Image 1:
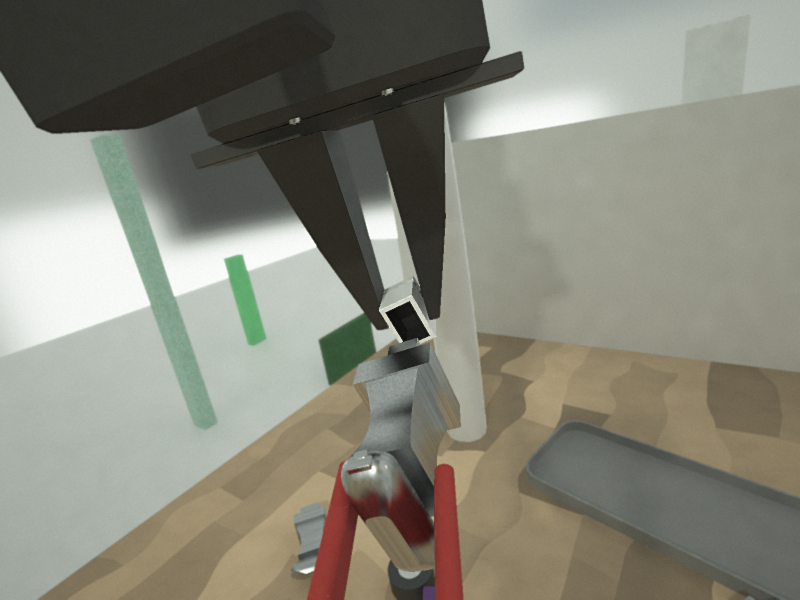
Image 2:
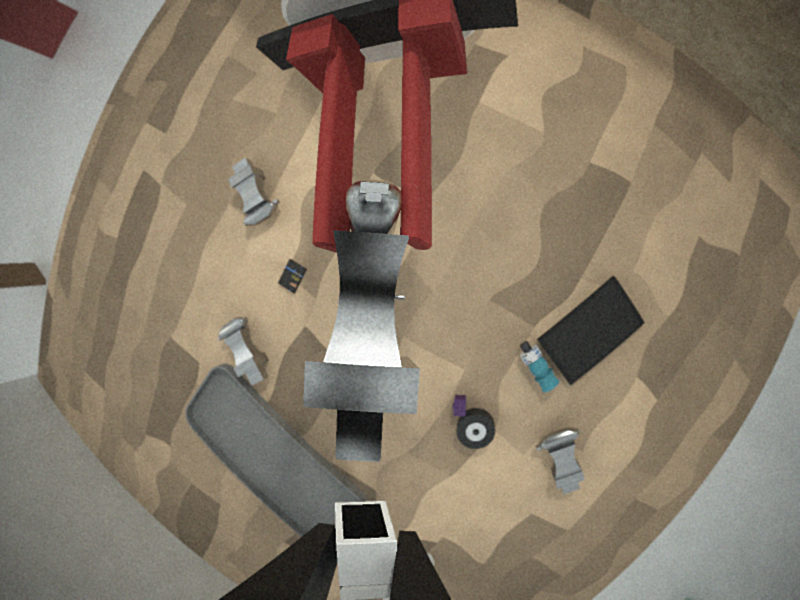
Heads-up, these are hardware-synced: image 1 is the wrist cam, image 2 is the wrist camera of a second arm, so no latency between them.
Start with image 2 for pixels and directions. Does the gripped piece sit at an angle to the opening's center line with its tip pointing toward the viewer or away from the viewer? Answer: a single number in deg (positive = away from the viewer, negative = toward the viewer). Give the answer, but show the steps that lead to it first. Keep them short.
If it were straight, the gripped piece would be seen about 68° from end-on
It's seen about 70° from end-on
Its rear end leans 70 - 68 = 2° away from the viewer, so its tip points toward the viewer
=> -2
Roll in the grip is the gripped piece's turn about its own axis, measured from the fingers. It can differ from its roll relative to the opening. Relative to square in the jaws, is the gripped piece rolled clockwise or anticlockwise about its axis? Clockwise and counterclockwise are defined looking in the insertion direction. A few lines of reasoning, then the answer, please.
Across its tip, its midline runs from (339, 448) to (378, 450)
Square in the fingers, that would run from (341, 446) to (377, 453)
So it's rolled about 22° anticlockwise
=> anticlockwise
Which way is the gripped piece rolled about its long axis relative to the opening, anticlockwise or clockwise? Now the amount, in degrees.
clockwise, 5°
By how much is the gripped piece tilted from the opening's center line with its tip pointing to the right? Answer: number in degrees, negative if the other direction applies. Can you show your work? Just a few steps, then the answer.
Tip at (358, 449)
50 mm back along its center line: (369, 270)
If it were straight, that would be at (359, 269)
The difference has a component of 10.0 px to the right
At about 3.71 px/mm, that's 10.0 / 3.71 = 2.7 mm
Its rear end leans asin(2.7 / 50) = 3° that way, so its tip points to the left
=> -3
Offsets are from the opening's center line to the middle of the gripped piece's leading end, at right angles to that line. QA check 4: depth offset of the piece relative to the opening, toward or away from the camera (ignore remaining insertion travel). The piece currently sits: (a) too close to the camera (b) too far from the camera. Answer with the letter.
b
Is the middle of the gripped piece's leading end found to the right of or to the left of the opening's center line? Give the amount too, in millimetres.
left, 0.8 mm
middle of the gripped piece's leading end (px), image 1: (412, 359)
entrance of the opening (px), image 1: (407, 324)
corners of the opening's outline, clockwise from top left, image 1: (384, 312), (409, 300), (430, 335), (406, 346)
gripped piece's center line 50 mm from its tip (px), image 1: (401, 465)
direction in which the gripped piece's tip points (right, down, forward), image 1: [0.09, -0.48, 0.87]
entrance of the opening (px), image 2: (363, 520)
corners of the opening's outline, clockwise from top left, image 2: (341, 504), (380, 503), (388, 537), (343, 539)
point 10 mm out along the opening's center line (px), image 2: (362, 491)
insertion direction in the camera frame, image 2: [-0.01, 1.00, -0.01]
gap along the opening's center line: 20.7 mm
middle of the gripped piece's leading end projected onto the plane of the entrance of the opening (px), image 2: (360, 511)
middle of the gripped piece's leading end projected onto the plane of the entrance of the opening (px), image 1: (414, 332)
